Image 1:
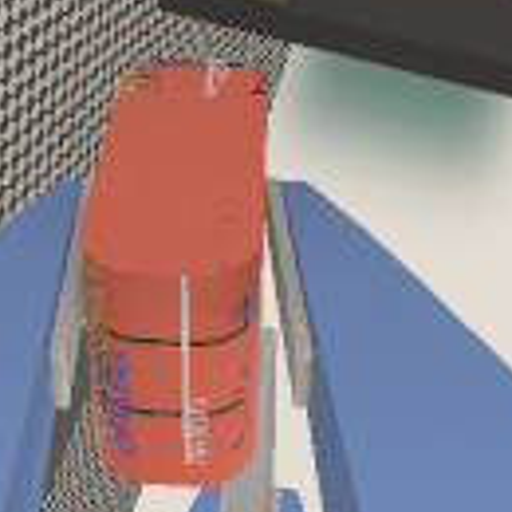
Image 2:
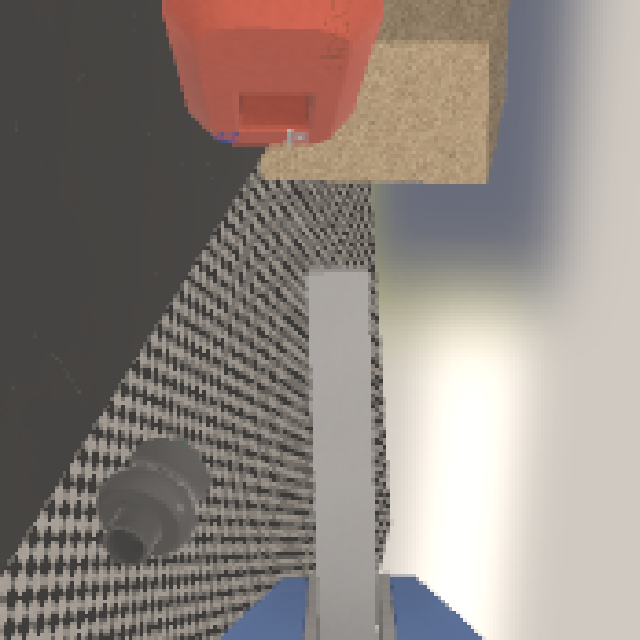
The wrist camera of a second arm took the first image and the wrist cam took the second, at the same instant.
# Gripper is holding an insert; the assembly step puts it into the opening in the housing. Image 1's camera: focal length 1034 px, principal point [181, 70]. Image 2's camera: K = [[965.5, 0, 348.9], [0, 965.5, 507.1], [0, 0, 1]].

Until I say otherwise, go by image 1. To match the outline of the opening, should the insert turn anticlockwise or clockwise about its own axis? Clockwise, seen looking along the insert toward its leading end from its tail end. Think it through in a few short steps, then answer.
Across its leading end, its midline runs from [230, 350] to [267, 355]
Matched to the opening, that would run from [230, 352] to [267, 353]
So it's rolled about 6° anticlockwise
So: Clockwise
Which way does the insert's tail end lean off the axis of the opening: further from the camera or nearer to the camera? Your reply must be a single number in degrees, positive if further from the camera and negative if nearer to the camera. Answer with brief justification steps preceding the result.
Leading end at [248, 353]
30 mm back along its center line: [248, 487]
If it were straight, that would be at [245, 494]
The difference has a component of 6.2 px further from the camera
At about 5.59 px/mm, that's 6.2 / 5.59 = 1.1 mm
Its tail end leans asin(1.1 / 30) = 2° that way, so its leading end points nearer to the camera
So: 2
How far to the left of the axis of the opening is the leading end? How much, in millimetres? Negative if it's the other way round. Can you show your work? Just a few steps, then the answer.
Leading end at [248, 353], opening at [192, 333]
Gap along the axis ≈ 13.6 mm
Pushed straight in, it lands at [250, 278]
Its miss has a component of 57.9 px to the right
Scale that way ≈ 7.83 px/mm
Offset = 57.9 / 7.83 = 7.4 mm
So: -7.4
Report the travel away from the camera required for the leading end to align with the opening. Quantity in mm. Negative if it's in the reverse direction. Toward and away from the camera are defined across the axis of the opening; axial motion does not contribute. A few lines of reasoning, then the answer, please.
Image 1: leading end at [248, 353], opening at [192, 333]
Image 2: leading end at [339, 271], opening at [274, 114]
Let g be the gap along the axis, d the offset away from image 1's camera, and s the offset to the right in image 1
s ≈ 7.4 mm
In image 1 it looks 2.8 mm out along the axis: 0.71 g - 0.71 d + 0.03 s = 2.8
In image 2 it looks 15.9 mm out along the axis: 0.96 g + 0.27 d + 0.02 s = 15.9
Solving: g = 13.6 mm, d = 10.0 mm
So: -10.0
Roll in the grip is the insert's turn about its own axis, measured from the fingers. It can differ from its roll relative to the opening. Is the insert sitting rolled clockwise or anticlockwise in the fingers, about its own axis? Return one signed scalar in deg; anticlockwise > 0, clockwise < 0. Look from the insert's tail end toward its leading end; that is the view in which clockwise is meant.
1
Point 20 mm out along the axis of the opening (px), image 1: [194, 442]
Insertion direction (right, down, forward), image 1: [-0.02, -0.86, -0.51]
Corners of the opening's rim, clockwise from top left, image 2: [237, 94], [312, 95], [307, 131], [241, 130]
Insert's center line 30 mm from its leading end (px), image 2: [347, 540]
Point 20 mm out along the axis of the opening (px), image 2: [279, 323]
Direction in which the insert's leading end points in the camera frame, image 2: [-0.03, -0.99, -0.15]
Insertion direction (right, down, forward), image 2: [-0.02, -0.99, -0.11]
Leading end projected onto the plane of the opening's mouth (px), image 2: [337, 143]
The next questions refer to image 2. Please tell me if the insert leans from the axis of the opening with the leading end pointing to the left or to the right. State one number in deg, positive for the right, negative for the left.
-1
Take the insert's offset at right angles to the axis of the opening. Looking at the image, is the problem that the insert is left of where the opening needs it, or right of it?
It's right of it.
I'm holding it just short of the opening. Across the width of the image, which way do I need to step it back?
To the left.
